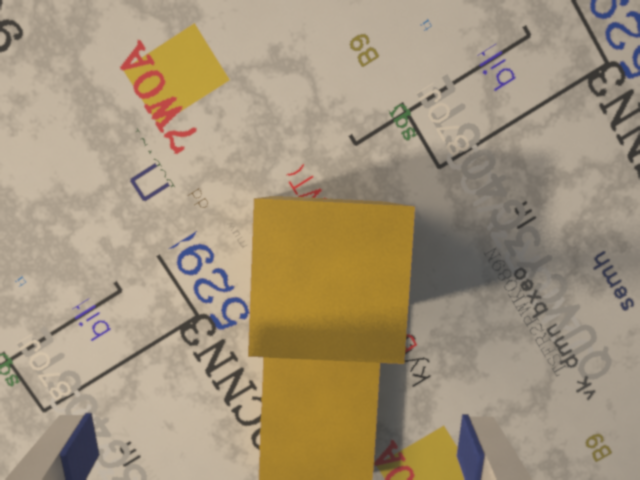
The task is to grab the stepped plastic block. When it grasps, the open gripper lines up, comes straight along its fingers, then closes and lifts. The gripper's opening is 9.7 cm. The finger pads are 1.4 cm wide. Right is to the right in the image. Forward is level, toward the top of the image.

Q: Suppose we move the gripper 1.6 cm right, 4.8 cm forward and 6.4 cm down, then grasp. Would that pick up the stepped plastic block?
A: Yes.
